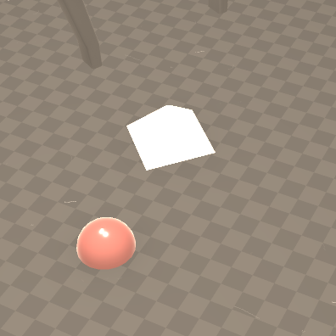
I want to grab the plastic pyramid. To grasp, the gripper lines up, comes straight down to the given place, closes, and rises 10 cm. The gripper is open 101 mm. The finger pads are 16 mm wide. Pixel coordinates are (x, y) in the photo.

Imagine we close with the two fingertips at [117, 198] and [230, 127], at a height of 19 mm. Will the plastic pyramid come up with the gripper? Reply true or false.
false
